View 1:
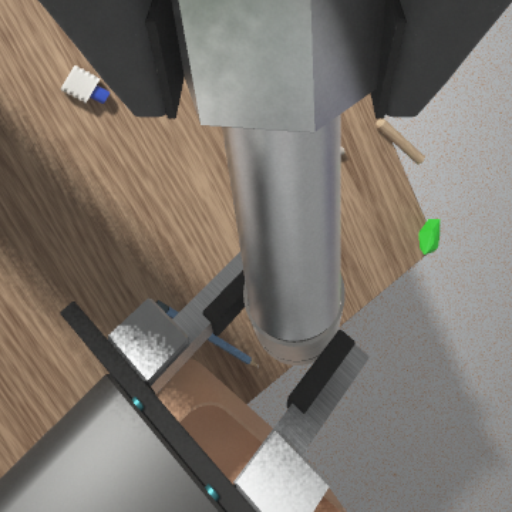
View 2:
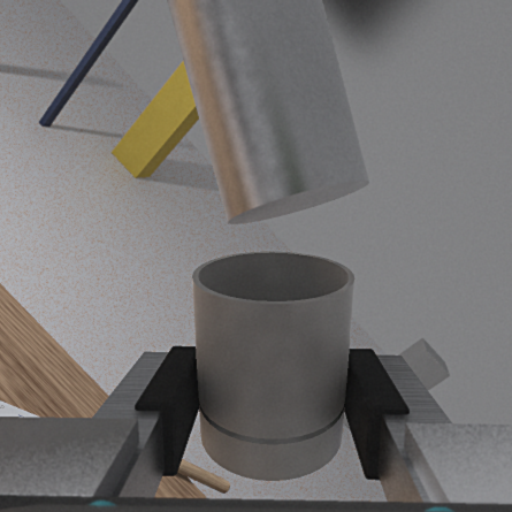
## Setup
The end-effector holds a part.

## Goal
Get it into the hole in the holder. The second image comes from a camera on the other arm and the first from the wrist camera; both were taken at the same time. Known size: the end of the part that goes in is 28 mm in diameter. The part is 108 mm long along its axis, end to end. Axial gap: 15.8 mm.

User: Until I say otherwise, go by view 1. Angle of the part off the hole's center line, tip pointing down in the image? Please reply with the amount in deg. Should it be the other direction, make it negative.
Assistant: 24
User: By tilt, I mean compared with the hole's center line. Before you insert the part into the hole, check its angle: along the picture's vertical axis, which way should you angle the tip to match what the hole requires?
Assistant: Up
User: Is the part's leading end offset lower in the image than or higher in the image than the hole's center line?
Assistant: Lower
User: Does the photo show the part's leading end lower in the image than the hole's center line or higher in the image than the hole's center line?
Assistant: Lower
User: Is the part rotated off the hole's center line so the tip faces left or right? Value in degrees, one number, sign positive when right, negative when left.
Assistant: 1
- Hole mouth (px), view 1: (293, 291)
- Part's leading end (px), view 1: (294, 298)
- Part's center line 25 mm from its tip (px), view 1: (289, 239)
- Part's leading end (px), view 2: (297, 203)
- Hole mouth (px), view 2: (273, 273)
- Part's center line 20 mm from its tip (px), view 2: (270, 102)
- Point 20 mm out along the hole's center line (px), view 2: (274, 178)
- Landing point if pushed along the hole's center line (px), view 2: (295, 280)
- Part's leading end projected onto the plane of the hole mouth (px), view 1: (295, 311)
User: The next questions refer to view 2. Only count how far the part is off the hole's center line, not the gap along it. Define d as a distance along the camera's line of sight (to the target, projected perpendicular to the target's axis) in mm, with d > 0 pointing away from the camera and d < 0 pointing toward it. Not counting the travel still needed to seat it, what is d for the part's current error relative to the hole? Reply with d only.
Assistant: -4.5
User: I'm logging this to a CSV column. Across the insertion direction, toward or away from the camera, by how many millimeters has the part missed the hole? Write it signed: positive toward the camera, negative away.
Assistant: 4.5
